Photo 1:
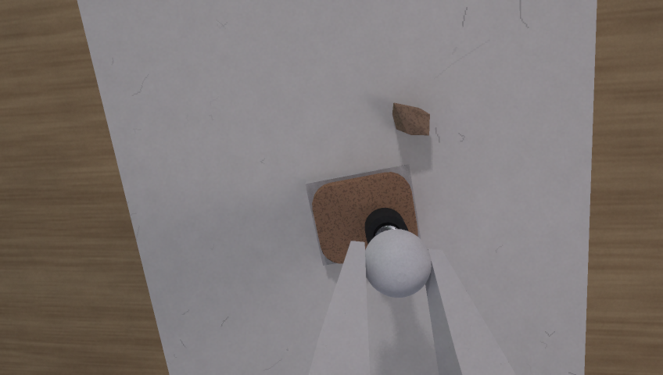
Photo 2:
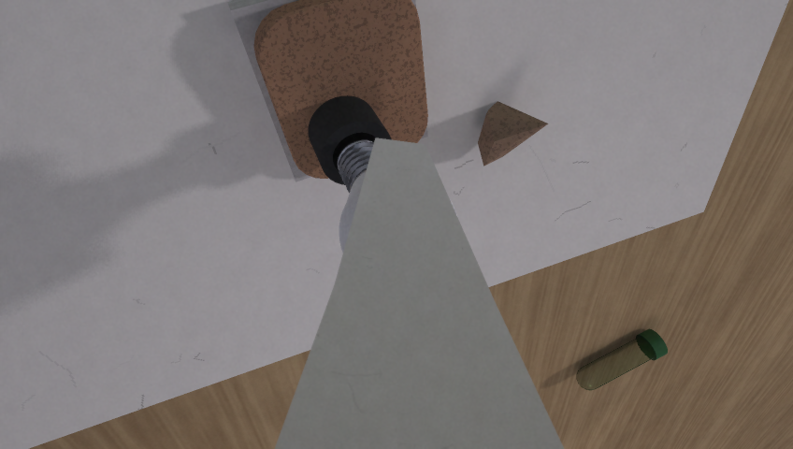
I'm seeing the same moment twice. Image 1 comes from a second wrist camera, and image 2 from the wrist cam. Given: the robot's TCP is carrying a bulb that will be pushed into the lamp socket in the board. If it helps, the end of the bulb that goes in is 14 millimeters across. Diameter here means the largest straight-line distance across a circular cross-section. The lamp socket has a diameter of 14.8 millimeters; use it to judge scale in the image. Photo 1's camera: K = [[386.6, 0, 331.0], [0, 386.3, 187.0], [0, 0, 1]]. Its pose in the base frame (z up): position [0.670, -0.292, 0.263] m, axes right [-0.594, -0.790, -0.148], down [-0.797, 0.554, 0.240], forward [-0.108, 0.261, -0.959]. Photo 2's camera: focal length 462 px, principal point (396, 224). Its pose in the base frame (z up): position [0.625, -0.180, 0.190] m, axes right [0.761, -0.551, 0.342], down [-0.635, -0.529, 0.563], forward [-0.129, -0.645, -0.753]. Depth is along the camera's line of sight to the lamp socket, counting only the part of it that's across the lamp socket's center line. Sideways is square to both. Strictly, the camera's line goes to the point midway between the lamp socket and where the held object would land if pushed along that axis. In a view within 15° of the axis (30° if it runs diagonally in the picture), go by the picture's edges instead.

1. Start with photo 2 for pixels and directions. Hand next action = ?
It's lined up and straight, so slide it straight in.
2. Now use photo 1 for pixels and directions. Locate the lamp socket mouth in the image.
(387, 236)
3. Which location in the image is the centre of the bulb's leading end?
(388, 237)
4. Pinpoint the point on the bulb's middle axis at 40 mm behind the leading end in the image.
(399, 271)
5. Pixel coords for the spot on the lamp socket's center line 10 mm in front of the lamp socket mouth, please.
(389, 243)
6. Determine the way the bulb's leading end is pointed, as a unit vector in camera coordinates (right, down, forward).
[0.03, -0.22, 0.98]
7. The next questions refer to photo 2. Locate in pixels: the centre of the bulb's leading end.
(359, 159)
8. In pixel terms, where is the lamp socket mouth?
(357, 154)
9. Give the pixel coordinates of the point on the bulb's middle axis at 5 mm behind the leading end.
(365, 169)
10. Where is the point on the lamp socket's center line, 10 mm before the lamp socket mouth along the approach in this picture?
(368, 174)
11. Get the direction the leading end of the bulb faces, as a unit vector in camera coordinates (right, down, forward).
[-0.36, -0.65, 0.67]
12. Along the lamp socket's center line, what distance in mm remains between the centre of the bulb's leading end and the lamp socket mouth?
2 mm
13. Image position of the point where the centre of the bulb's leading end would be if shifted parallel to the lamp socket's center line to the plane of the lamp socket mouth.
(357, 155)
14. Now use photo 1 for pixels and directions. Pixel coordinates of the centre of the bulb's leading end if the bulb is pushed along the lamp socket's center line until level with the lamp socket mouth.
(387, 236)
